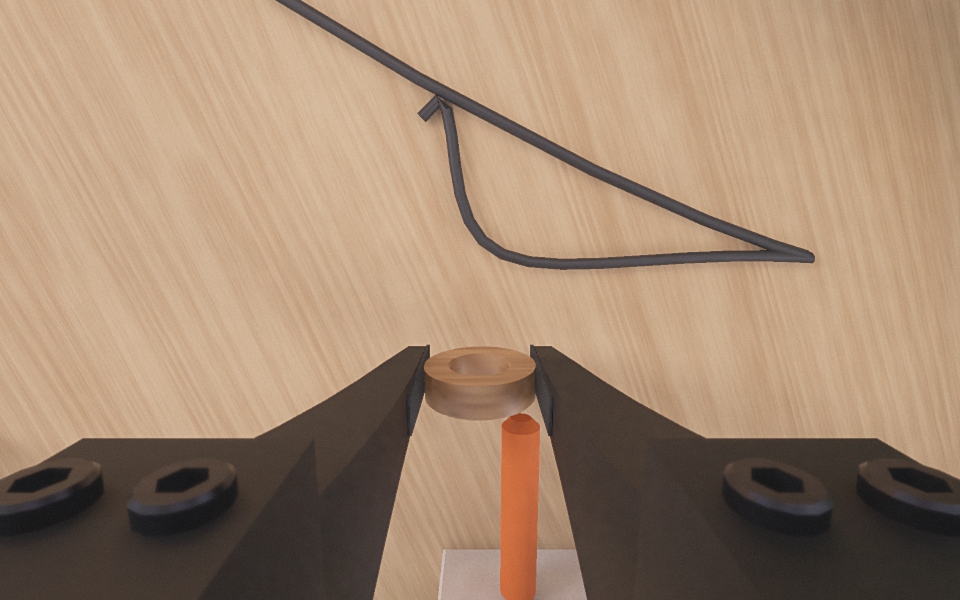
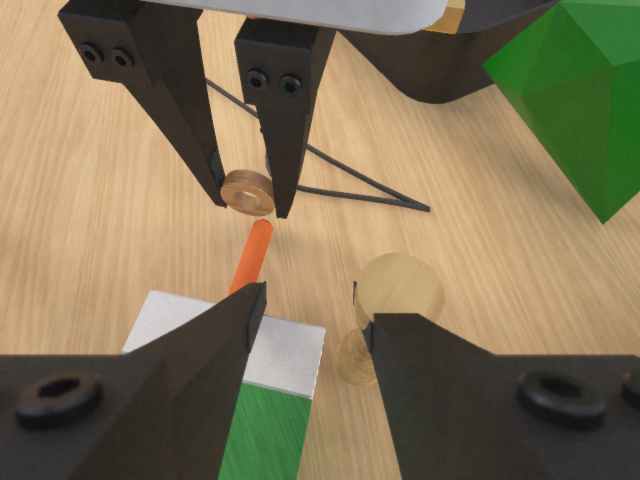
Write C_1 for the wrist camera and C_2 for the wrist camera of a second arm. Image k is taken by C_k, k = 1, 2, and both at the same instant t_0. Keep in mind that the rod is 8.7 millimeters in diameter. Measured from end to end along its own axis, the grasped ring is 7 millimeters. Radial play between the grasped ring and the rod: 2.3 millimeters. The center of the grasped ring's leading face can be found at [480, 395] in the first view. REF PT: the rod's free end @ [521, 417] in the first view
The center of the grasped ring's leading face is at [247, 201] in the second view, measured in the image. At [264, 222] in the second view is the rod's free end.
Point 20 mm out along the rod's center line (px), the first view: [522, 331]
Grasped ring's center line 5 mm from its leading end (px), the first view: [479, 373]
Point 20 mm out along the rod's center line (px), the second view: [277, 185]
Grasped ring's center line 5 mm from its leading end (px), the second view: [250, 191]
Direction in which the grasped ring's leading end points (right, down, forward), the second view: [-0.20, 0.87, -0.46]
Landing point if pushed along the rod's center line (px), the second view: [242, 213]
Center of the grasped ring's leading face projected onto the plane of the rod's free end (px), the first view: [480, 424]
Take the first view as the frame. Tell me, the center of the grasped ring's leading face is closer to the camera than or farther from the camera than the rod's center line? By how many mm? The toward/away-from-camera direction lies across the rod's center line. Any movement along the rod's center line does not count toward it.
Closer, 3.8 mm
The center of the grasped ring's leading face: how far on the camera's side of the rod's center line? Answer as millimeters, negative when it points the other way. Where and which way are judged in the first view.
3.8
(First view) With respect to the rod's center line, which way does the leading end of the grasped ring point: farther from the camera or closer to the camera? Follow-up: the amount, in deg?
Farther, 1.6 deg
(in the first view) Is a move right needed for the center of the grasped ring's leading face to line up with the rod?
Yes
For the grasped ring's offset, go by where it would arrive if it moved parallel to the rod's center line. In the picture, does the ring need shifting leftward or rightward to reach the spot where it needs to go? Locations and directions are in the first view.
It needs shifting rightward.
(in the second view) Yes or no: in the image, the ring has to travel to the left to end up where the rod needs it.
No
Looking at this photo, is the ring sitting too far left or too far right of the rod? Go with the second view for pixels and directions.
It's sitting too far left.
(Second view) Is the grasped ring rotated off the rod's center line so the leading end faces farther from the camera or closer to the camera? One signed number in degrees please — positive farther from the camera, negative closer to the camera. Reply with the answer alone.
1.2
